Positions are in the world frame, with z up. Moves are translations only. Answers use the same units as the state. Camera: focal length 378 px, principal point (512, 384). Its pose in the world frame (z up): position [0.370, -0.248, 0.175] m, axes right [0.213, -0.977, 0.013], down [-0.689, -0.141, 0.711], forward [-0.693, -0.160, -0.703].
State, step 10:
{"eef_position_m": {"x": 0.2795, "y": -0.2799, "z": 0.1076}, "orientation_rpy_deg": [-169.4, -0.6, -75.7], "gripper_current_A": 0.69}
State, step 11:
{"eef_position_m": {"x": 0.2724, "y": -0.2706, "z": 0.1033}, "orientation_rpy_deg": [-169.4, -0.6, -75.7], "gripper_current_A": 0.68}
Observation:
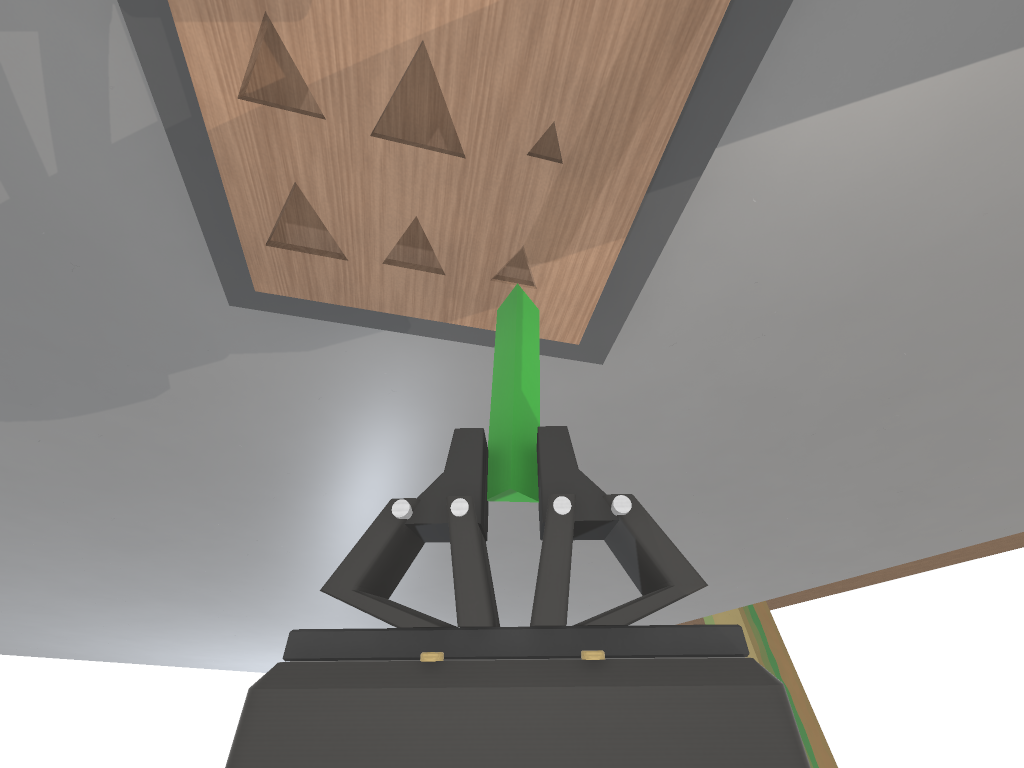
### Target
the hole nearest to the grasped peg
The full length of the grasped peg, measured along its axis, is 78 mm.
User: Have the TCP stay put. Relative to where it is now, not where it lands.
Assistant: {"x": 0.0000, "y": 0.0000, "z": 0.0000}
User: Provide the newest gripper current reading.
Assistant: 0.68 A
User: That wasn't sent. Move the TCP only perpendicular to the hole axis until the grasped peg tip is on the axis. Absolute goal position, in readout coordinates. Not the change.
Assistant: {"x": 0.2799, "y": -0.2686, "z": 0.1033}
